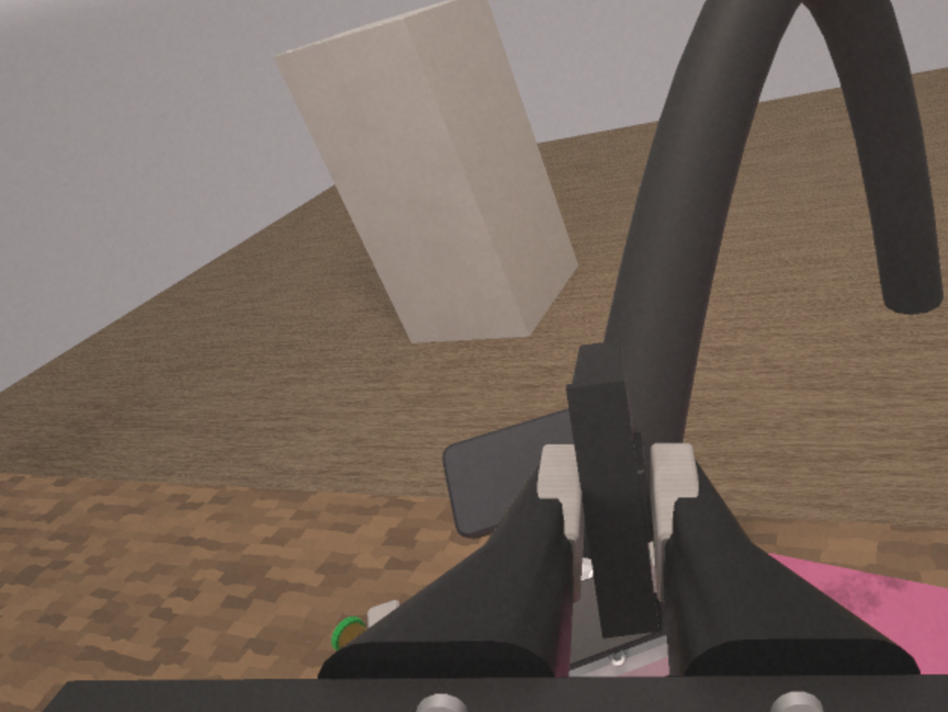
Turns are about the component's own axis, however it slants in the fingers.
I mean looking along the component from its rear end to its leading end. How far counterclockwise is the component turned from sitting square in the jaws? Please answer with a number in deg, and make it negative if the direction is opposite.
7

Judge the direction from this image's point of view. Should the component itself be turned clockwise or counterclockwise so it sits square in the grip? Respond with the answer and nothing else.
Clockwise

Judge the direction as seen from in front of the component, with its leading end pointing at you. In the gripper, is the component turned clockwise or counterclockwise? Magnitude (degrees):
Clockwise, 7 degrees

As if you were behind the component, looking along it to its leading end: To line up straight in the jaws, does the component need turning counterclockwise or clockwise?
Clockwise
